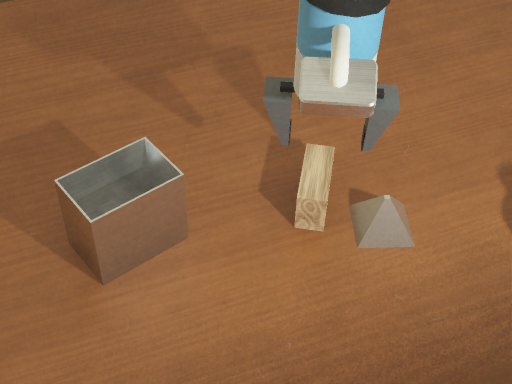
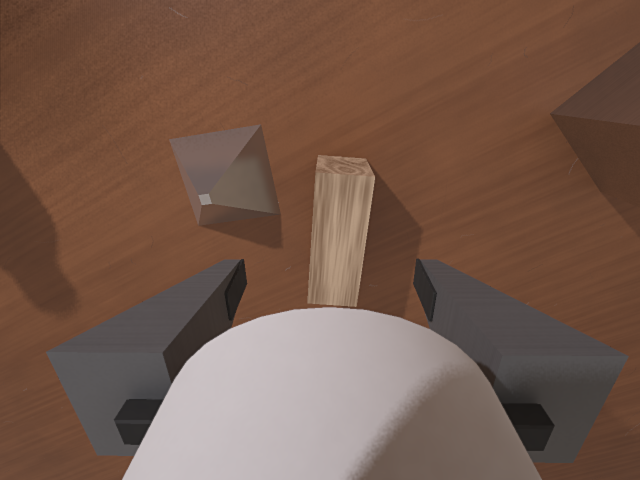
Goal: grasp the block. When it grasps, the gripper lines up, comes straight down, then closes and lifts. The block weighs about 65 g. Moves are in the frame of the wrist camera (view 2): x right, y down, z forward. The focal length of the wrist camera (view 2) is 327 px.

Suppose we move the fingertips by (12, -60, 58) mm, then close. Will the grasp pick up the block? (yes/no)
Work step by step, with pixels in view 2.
Open fingertips: (289, 159) and (406, 158)
Their height above the table: 15 mm
Way in: clear.
The fingers overlap it by 30 mm from their tips.
Width at the pads: 30 mm
Once gripped, the pads press on it head-on.
Weight: about 65 g
Center of mass: (337, 229), 40 mm horizontally from the middle of where it's gripped
The pads can hold that.
Answer: yes

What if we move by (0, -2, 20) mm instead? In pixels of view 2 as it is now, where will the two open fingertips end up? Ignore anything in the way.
(255, 263) and (401, 263)

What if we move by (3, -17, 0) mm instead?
(252, 229) and (420, 229)

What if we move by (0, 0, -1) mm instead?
(245, 271) and (415, 271)

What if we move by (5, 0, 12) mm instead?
(264, 268) and (418, 268)
